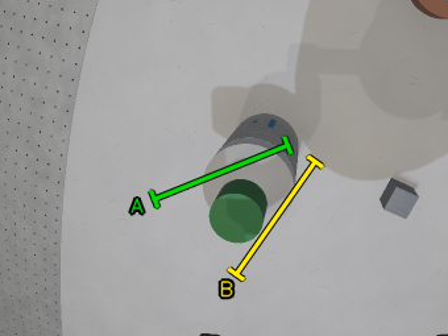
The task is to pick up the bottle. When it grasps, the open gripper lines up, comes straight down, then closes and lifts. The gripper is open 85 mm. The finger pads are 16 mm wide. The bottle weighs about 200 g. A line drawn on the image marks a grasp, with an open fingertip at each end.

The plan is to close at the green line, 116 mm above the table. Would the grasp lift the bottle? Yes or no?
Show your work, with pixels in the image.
Open fingertips: (154, 199) and (287, 145)
Way in: clear.
The fingers overlap it by 23 mm from their tips.
They only catch its edge, so the first finger pushes it aside.
Answer: No
